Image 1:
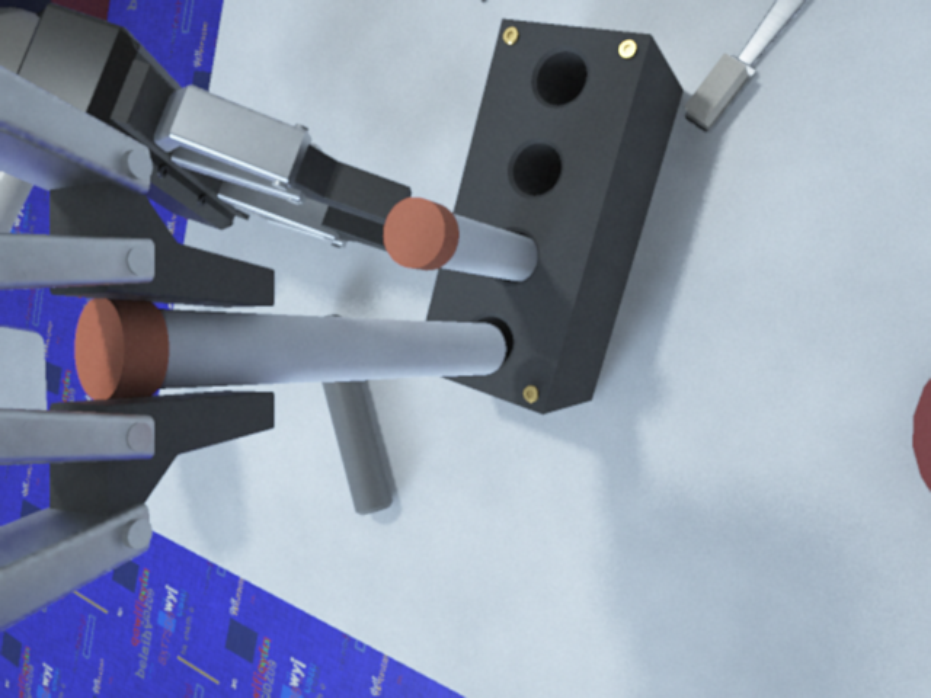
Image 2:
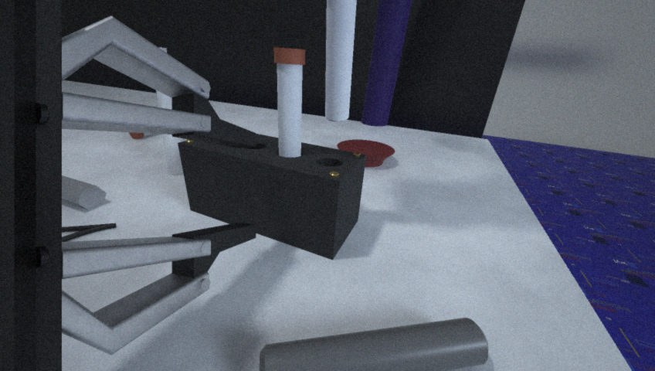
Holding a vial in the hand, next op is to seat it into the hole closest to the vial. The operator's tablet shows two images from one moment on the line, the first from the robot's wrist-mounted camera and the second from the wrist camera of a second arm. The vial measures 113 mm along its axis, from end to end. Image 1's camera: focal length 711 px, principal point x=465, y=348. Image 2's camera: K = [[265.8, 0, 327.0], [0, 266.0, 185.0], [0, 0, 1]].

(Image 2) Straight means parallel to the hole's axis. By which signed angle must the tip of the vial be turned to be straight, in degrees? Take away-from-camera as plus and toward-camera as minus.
-10.8°
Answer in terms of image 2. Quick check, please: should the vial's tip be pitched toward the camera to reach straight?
Yes
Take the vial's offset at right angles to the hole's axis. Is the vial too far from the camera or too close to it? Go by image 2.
Too far from the camera, by 11 mm.
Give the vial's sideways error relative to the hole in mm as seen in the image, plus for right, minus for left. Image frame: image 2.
+3 mm
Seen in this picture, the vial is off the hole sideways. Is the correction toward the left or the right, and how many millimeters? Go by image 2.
Toward the left, 3 mm
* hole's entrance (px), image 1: x=489, y=341
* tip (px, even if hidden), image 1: x=486, y=349
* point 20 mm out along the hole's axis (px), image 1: x=461, y=342
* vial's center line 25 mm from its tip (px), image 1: x=431, y=349
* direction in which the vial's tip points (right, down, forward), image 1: [0.61, 0.00, 0.79]
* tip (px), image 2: x=336, y=117
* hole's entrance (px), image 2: x=329, y=160
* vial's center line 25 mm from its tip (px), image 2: x=338, y=76
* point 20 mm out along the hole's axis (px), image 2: x=331, y=129
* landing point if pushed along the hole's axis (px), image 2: x=334, y=155
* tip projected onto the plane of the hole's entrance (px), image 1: x=519, y=347
